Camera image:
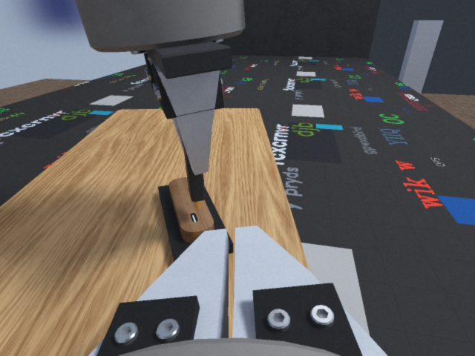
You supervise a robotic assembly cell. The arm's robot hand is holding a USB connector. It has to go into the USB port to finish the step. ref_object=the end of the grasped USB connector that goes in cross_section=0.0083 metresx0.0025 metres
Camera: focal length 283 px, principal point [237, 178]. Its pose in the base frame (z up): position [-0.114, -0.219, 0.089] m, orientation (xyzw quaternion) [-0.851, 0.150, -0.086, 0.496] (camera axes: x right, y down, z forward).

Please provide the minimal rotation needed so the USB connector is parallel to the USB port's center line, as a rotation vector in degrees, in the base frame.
[-2, 1, 0]

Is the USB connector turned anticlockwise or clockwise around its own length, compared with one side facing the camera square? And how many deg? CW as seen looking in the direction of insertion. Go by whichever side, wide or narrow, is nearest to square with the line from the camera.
6.2 degrees anticlockwise

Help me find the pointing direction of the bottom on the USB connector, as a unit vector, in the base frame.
[0.01, 0.03, -1.00]

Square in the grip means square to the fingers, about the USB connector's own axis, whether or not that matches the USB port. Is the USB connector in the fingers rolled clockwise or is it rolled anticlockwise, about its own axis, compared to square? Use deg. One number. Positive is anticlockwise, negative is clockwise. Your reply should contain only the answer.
-3.5

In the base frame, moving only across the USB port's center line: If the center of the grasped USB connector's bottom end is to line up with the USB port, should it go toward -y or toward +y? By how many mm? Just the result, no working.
1 mm +y

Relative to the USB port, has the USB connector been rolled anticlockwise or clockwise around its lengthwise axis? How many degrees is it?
3.5 degrees clockwise

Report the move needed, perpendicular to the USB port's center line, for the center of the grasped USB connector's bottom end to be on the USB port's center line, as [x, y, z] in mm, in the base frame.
[-2.7, 1.1, 0.0]

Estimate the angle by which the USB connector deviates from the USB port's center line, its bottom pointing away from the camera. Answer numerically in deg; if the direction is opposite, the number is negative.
1.6
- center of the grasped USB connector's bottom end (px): [197, 204]
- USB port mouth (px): [194, 217]
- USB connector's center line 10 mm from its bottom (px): [196, 189]
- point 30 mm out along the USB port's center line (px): [189, 171]
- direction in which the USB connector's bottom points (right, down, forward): [0.01, 0.86, 0.52]
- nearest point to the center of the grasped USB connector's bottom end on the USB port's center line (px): [192, 204]
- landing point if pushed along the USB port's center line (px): [198, 217]
